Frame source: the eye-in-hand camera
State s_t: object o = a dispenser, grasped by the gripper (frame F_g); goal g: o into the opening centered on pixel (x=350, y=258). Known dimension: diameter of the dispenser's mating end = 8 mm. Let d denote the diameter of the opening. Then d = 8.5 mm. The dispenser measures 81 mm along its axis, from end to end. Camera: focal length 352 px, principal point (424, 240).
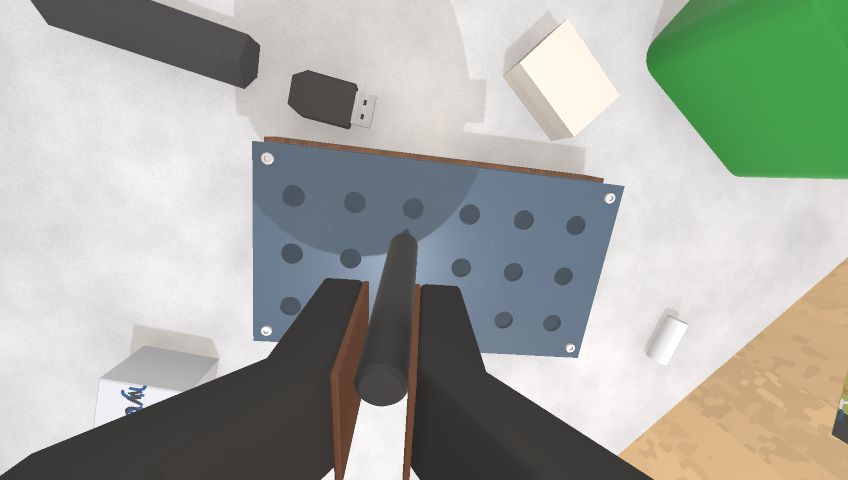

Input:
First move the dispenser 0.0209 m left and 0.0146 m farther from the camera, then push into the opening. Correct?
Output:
No. Tilt the dispenser's back end 5 degrees right and 7 degrees closer to the camera, pivoting on its tip. Then make that move, and guide it straight in.
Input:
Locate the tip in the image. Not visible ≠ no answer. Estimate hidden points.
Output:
(406, 230)
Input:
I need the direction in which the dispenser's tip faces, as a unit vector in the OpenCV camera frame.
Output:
[0.01, -0.38, 0.93]
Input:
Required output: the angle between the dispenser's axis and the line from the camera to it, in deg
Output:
21 degrees
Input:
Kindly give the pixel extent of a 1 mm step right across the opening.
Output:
2.5
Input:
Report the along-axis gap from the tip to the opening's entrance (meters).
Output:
0.0029 m
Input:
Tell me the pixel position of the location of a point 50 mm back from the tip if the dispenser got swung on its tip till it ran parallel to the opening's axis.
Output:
(416, 279)
